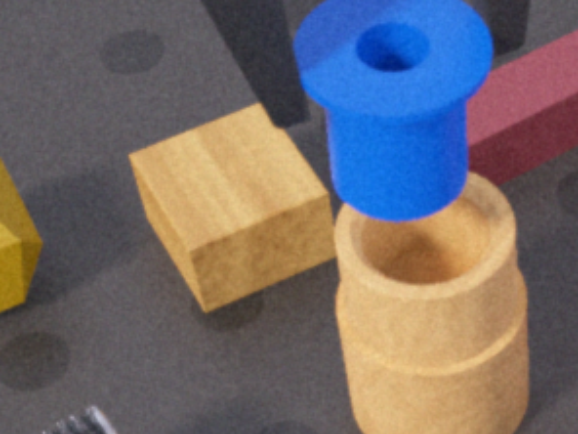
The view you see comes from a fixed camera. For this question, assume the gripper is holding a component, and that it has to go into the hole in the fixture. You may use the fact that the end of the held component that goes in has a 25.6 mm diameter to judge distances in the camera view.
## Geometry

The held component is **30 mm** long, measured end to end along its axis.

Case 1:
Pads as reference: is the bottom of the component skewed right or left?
left
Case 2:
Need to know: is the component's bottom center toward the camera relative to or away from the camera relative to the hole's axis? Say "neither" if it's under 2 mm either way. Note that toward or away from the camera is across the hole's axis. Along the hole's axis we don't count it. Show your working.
Bottom at (400, 171), hole at (425, 228)
Gap along the axis ≈ 16.9 mm
Pushed straight in, it lands at (406, 232)
Its miss has a component of 2.8 px toward the camera
Scale that way ≈ 3.77 px/mm
Offset = 2.8 / 3.77 = 0.7 mm
Answer: neither
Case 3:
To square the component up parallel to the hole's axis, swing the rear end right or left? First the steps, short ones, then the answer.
Bottom at (400, 171)
30 mm back along its center line: (392, 47)
If it were straight, that would be at (387, 49)
The difference has a component of 6.0 px right
At about 5.76 px/mm, that's 6.0 / 5.76 = 1.0 mm
Its rear end leans asin(1.0 / 30) = 2° that way, so its bottom points left
Answer: left
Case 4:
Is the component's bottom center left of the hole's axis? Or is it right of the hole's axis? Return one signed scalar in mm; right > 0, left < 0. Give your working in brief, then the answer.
Bottom at (400, 171), hole at (425, 228)
Gap along the axis ≈ 16.9 mm
Pushed straight in, it lands at (406, 232)
Its miss has a component of 19.0 px left
Scale that way ≈ 5.06 px/mm
Offset = 19.0 / 5.06 = 3.8 mm
Answer: -3.8
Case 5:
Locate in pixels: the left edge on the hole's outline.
(360, 234)
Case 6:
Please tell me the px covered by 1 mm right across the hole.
5.1
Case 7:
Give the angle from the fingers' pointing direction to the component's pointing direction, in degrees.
11
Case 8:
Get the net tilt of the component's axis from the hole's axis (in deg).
2
